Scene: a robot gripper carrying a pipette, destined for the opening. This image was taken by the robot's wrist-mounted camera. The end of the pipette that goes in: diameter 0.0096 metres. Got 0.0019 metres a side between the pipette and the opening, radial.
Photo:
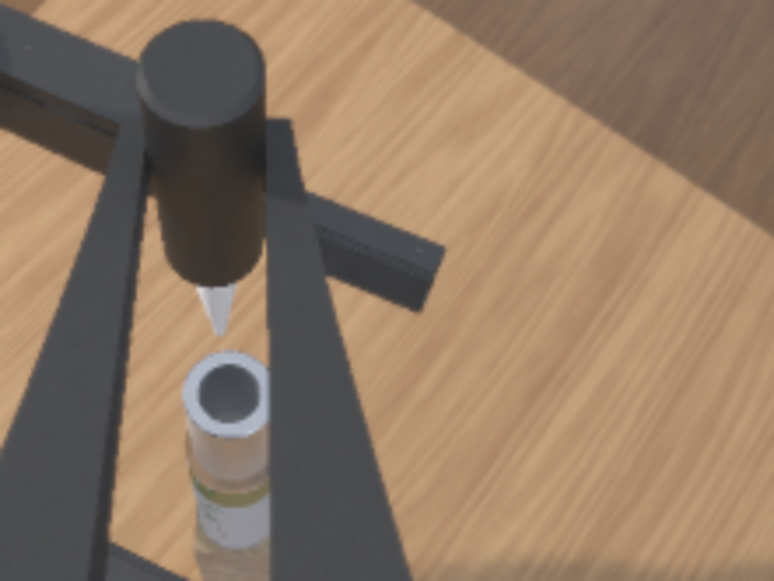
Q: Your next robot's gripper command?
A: It's lined up and straight, so slide it straight in.
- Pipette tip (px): (219, 330)
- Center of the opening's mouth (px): (229, 393)
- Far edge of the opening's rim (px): (227, 364)
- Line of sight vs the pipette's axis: 20.8 deg
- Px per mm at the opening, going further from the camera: 4.4
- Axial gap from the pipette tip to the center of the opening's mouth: 40 mm
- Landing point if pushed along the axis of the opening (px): (225, 397)
